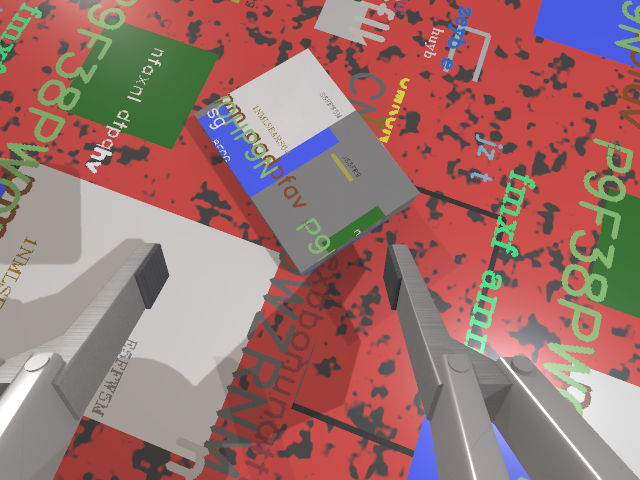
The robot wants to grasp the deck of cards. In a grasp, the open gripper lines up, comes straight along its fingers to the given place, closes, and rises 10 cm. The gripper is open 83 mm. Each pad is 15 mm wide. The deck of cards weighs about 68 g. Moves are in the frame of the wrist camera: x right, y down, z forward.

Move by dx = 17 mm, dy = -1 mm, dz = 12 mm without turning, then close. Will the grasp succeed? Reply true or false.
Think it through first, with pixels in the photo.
Open fingertips: (218, 256) and (419, 257)
Their height above the table: 13 mm
Way in: clear.
The fingers overlap it by 8 mm from their tips.
They meet a corner or a slope.
That's too steep for friction to hold.
Answer: false
